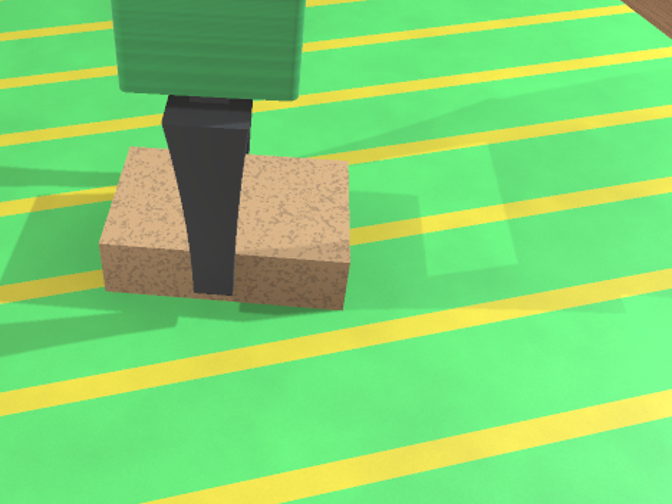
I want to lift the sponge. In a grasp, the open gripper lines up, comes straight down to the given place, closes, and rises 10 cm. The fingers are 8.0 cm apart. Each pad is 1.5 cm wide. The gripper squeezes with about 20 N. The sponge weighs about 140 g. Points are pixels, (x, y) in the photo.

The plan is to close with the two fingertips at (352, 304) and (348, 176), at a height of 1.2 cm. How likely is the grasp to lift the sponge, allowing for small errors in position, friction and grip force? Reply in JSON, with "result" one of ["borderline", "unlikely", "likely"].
{"result": "likely"}
